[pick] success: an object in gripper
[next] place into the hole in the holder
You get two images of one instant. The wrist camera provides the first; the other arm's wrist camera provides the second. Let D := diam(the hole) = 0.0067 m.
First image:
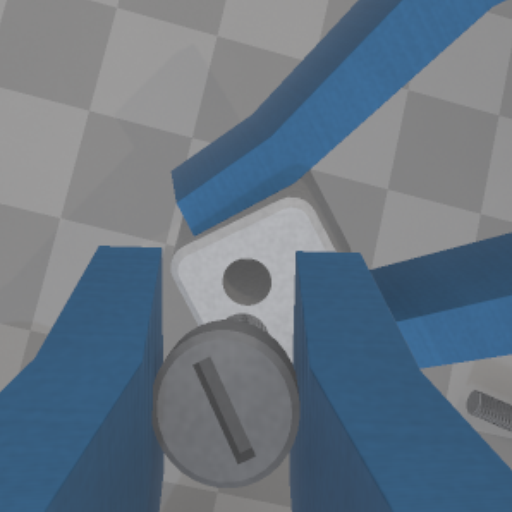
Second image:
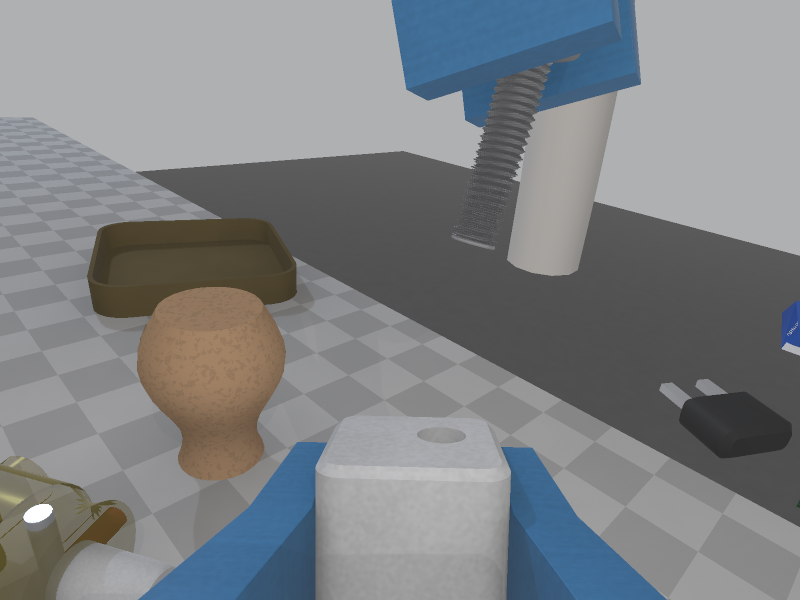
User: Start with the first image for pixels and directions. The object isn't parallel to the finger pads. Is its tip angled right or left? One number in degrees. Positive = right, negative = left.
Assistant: 3
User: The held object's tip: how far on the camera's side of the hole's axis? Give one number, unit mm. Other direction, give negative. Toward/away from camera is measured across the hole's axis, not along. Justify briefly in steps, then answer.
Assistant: The first image: tip at [242, 340], hole at [247, 281]
The second image: tip at [472, 243], hole at [441, 434]
Let g be the gap along the axis, d the offset away from the first image's camera, and s the offset to the right in the first image
s ≈ -0.3 mm
In the first image it looks 6.1 mm out along the axis: 0.37 g + 0.93 d = 6.1
In the second image it looks 24.0 mm out along the axis: 0.95 g + 0.14 d - 0.29 s = 24.0
Solving: g = 25.7 mm, d = -3.7 mm
Answer: 3.7
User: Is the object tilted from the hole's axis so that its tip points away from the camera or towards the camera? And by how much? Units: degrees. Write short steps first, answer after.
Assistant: If it were straight, the object would be seen about 25° from end-on
It's seen about 10° from end-on
Its rear end leans 25 - 10 = 15° towards the camera, so its tip points away from the camera
Answer: Away, 15°
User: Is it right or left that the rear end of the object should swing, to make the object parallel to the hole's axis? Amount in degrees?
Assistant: Right, 2°
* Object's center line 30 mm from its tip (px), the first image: [224, 408]
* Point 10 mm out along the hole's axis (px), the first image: [246, 312]
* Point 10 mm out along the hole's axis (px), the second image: [443, 362]
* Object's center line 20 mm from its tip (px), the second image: [520, 83]
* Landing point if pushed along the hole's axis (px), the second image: [467, 439]
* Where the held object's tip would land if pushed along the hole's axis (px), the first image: [245, 255]
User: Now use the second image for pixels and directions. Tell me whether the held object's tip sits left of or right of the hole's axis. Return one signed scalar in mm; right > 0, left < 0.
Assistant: 3.4
